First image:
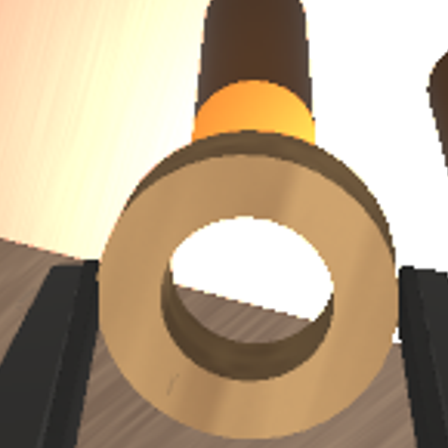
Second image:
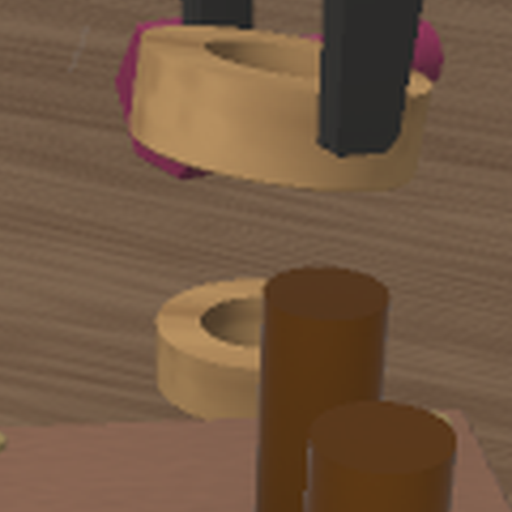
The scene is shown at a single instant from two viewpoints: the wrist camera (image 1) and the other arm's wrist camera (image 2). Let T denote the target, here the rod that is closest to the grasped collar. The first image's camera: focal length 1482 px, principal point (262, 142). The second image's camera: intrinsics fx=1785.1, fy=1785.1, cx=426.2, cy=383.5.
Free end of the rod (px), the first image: (253, 138)
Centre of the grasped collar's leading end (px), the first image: (253, 267)
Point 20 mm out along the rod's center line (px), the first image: (252, 225)
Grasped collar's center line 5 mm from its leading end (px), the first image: (249, 285)
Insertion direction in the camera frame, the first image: [0.00, -0.41, 0.91]
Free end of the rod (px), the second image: (326, 292)
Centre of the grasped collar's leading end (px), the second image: (273, 151)
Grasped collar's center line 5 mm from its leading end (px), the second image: (281, 101)
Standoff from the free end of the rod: 16.2 mm
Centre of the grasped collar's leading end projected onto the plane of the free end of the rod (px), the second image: (268, 302)
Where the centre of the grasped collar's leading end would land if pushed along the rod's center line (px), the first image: (254, 193)
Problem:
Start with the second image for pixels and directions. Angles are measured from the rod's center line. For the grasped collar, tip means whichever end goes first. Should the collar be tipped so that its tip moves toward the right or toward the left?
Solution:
Its tip should move toward the right.
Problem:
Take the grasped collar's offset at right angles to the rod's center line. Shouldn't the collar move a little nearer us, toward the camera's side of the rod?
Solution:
No
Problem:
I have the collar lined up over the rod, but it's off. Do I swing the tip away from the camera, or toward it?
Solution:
Away from the camera.
